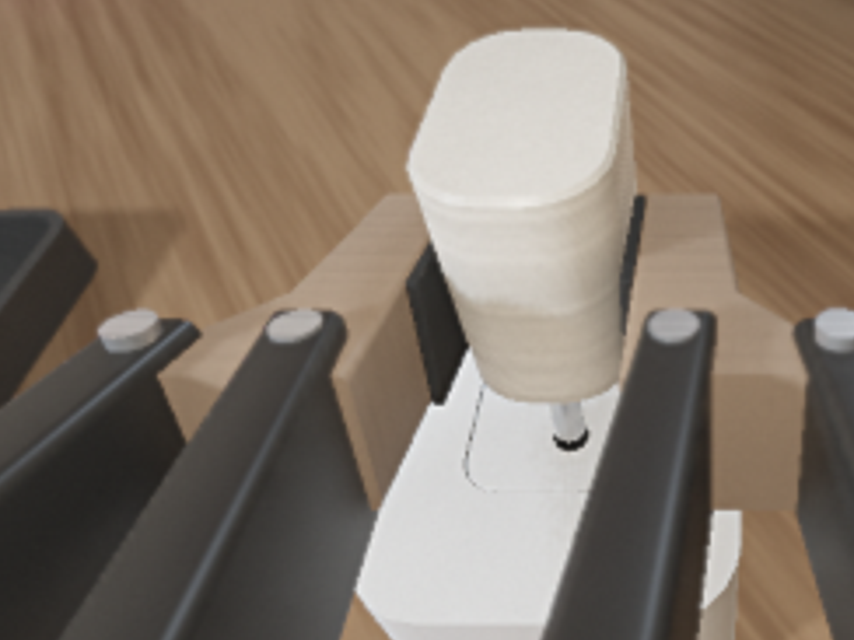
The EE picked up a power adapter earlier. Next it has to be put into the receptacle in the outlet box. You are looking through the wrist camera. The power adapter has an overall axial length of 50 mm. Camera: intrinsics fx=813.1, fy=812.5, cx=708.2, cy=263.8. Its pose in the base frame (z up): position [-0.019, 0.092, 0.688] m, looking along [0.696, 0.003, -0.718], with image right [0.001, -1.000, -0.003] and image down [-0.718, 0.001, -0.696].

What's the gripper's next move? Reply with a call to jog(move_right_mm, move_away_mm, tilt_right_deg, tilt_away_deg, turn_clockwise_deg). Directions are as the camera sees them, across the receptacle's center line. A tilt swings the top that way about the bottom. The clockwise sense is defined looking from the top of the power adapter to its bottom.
jog(-0.1, -0.3, 0, 0, 0)

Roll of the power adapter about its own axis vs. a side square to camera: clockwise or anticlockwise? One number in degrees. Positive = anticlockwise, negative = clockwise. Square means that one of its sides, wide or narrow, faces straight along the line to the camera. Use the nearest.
-15

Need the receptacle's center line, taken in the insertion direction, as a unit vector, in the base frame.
[0.00, 0.00, -1.00]

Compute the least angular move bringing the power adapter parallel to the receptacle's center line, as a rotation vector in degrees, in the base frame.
[0, 0, 0]

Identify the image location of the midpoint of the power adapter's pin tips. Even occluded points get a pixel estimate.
(578, 377)

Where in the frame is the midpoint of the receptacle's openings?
(578, 382)

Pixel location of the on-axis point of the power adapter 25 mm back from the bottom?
(555, 264)

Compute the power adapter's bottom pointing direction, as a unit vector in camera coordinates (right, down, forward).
[0.00, 0.70, 0.72]

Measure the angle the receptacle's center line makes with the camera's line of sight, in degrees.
37

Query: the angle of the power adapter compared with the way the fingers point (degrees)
75

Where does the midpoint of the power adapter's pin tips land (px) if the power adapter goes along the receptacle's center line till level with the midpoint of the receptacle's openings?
(579, 381)
